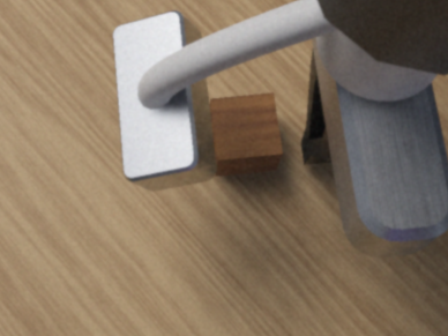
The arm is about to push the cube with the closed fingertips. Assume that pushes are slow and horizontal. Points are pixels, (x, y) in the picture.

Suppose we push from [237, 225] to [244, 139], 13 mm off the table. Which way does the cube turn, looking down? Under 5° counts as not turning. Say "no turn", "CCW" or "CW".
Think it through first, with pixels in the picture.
In the picture, it goes mostly up.
The center of mass is at [244, 135].
The push's line passes through the center of mass.
Pushing up, through the center of mass, slides it with almost no turn.
Answer: no turn
